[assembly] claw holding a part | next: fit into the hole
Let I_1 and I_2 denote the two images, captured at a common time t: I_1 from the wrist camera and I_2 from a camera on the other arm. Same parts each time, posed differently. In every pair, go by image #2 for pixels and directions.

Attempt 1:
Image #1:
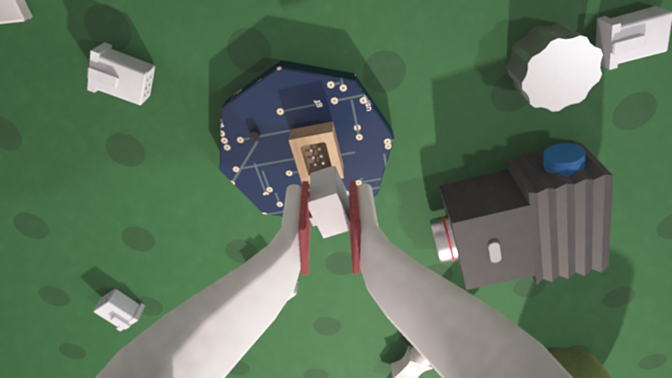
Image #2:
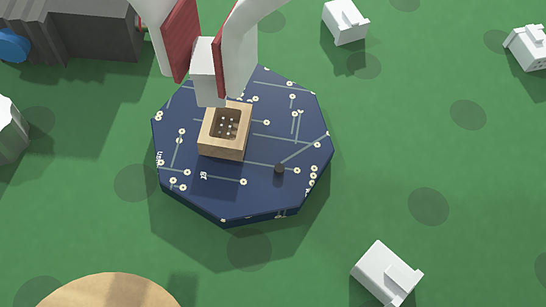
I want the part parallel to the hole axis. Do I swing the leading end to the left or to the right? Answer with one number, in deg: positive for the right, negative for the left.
-2
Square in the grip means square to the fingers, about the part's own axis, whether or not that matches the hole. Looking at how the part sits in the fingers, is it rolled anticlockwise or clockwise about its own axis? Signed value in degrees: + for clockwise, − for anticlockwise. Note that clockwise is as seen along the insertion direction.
-20
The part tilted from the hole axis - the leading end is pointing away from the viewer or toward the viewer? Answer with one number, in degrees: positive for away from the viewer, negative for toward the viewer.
-1
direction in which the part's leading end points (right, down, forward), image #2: [-0.03, 0.50, 0.87]
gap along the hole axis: 11 mm

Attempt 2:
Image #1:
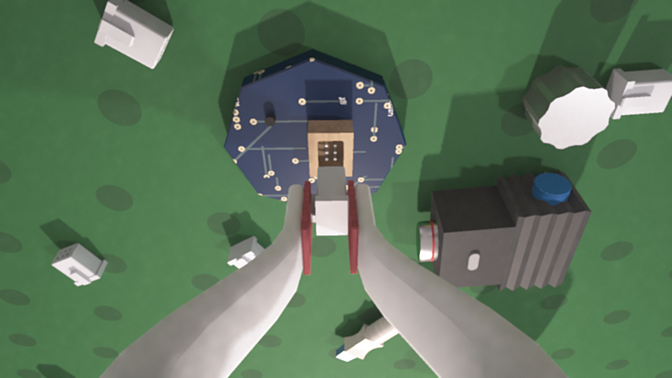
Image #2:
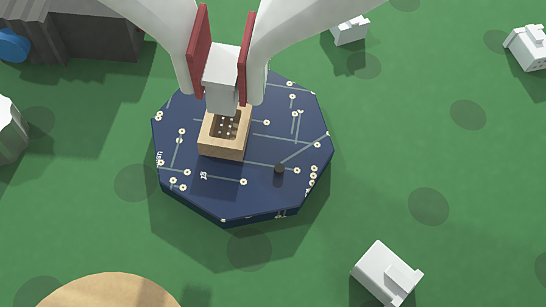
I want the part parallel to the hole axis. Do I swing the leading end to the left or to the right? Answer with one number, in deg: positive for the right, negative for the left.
0
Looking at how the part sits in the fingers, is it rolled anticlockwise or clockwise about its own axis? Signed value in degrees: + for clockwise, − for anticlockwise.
0
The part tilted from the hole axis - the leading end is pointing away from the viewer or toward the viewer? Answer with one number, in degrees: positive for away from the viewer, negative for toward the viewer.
0
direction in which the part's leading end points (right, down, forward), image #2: [-0.07, 0.48, 0.87]
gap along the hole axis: 12 mm

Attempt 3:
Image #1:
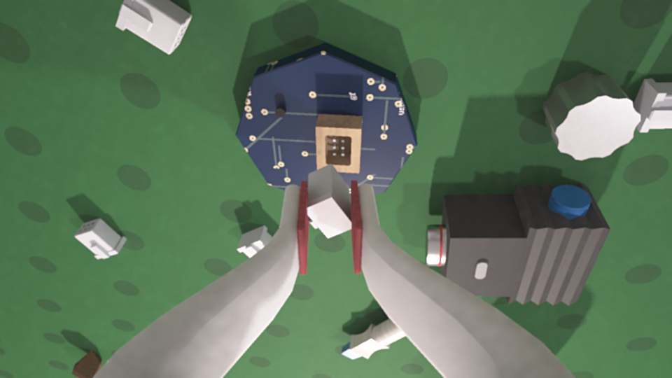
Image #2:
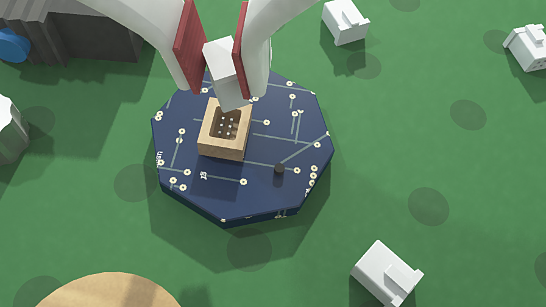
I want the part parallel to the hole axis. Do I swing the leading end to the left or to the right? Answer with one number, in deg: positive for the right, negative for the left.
-7
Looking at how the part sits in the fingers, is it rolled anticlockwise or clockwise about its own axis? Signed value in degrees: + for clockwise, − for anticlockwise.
-29
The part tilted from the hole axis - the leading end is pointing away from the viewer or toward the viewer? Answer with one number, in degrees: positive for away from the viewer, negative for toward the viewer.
-1
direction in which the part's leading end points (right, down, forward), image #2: [0.05, 0.50, 0.87]
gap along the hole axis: 12 mm

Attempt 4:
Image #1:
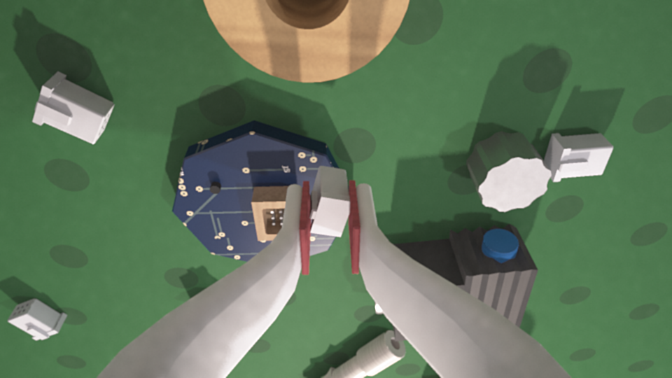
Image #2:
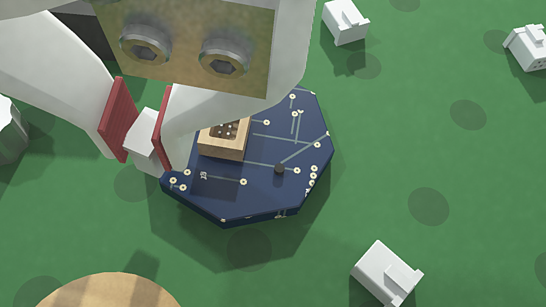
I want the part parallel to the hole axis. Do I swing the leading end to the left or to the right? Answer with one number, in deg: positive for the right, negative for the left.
-2
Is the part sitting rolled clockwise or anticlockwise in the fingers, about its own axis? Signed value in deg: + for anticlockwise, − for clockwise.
-15
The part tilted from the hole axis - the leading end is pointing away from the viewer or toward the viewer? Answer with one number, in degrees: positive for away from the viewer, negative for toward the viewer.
1
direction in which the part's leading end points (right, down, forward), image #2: [-0.04, 0.46, 0.89]
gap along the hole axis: 0 mm
